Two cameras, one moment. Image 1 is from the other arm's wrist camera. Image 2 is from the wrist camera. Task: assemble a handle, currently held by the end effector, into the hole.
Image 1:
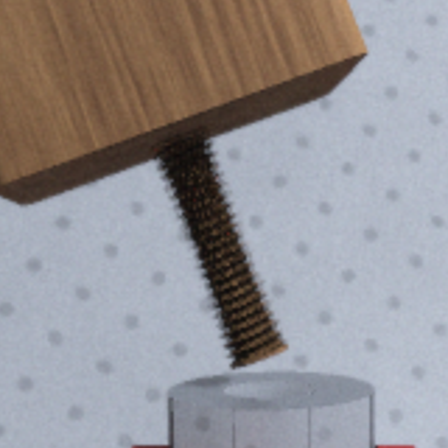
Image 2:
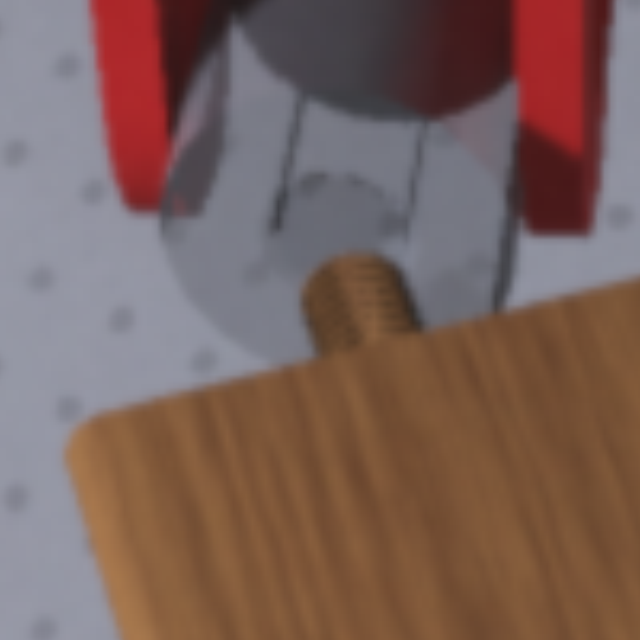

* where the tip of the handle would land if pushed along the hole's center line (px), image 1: (260,387)
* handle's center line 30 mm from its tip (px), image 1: (145,48)
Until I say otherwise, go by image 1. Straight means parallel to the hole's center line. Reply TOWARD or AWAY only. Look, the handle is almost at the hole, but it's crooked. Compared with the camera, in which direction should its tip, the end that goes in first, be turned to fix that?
AWAY
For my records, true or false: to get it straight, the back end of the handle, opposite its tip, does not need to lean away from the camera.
True
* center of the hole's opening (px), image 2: (338,240)
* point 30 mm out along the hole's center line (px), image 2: (267,626)
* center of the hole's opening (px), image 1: (270,389)
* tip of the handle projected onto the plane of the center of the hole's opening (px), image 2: (358,261)
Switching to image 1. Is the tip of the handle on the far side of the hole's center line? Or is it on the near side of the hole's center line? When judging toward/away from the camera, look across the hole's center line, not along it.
far side
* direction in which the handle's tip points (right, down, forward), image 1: [0.35, 0.94, 0.08]
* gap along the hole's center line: 2.6 mm
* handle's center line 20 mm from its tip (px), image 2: (444,557)
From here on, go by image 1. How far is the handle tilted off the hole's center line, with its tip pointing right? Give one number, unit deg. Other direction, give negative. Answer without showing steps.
19
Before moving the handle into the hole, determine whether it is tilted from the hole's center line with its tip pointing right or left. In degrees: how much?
right, 19 degrees
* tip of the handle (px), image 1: (259,358)
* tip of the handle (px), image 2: (352,292)
